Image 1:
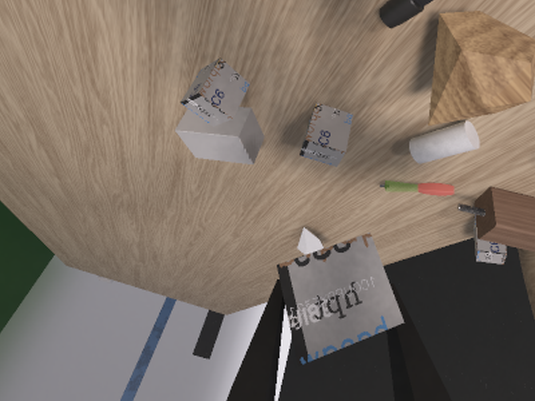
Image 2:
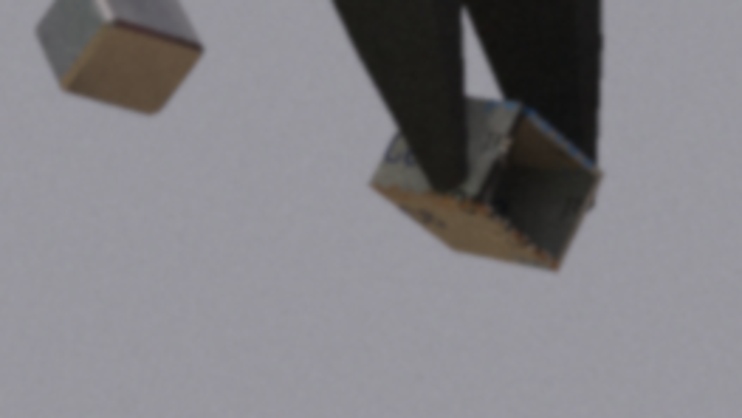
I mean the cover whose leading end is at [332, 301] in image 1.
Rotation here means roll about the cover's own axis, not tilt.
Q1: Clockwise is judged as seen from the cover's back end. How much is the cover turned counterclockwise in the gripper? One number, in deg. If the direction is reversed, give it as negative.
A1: 20

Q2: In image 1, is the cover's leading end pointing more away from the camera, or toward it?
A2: away
